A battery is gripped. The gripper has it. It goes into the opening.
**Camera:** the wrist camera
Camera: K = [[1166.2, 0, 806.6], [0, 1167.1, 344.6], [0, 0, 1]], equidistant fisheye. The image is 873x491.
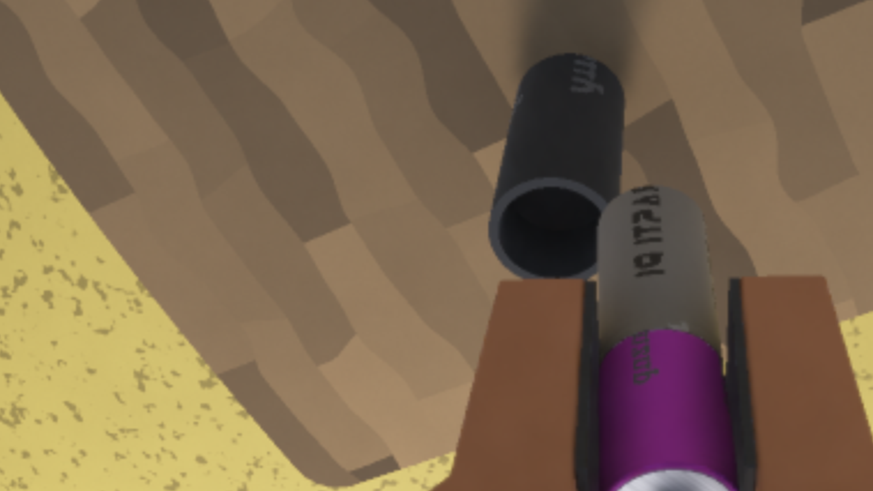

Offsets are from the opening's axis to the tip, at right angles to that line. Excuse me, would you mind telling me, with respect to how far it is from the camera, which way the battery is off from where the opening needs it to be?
Too near the camera
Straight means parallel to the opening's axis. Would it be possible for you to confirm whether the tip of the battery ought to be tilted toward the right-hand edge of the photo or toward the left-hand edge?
It ought to be tilted toward the right-hand edge.
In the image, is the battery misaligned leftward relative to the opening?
No
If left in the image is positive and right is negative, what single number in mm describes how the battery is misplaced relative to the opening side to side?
-14 mm
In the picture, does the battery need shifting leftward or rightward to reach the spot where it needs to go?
It needs shifting leftward.
